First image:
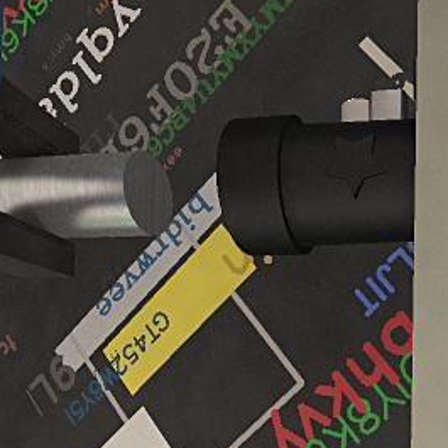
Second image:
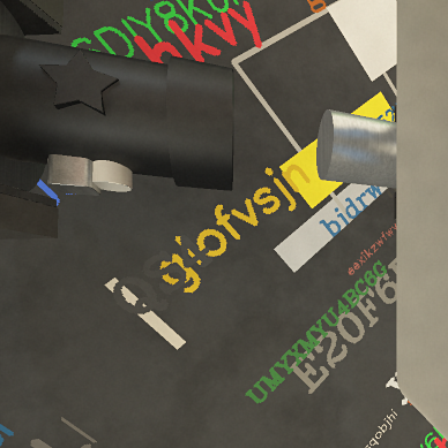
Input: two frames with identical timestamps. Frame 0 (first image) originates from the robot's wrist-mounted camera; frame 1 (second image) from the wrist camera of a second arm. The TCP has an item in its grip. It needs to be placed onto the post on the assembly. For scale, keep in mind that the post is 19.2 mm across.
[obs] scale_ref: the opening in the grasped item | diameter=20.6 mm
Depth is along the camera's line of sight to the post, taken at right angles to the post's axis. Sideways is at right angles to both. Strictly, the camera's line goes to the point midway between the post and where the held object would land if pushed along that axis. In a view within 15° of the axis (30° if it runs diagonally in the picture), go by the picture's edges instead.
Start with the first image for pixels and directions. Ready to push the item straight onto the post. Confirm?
Yes. It's lined up and straight, so guide it straight on.
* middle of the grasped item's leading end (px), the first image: (246, 189)
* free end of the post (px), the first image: (149, 194)
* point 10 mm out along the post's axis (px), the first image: (188, 192)
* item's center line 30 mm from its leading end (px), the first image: (375, 183)
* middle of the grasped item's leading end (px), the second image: (232, 133)
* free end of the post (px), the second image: (324, 145)
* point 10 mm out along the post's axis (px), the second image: (289, 140)
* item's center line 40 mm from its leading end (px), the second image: (36, 104)
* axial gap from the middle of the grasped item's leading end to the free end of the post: 24.5 mm
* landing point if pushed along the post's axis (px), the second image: (323, 146)
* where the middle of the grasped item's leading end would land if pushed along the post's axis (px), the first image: (150, 193)
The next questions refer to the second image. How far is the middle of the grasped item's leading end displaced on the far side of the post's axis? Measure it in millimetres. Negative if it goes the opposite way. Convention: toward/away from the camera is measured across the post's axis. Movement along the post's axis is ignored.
0.3
